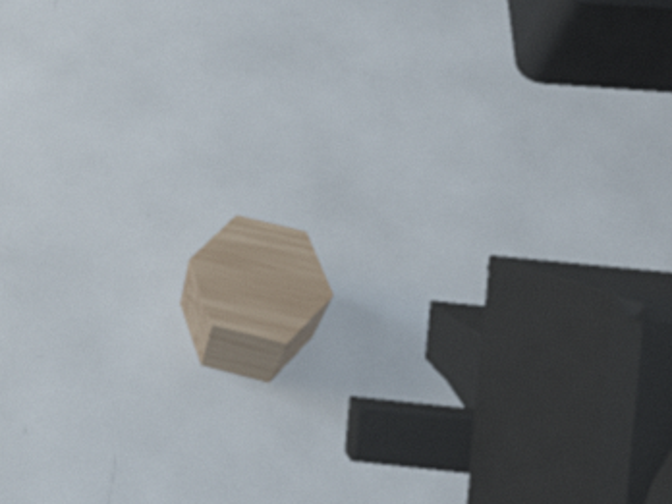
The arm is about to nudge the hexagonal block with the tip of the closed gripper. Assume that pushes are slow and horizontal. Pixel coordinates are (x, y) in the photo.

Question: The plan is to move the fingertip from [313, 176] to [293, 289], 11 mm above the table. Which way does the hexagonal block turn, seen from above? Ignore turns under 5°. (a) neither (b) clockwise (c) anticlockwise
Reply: b
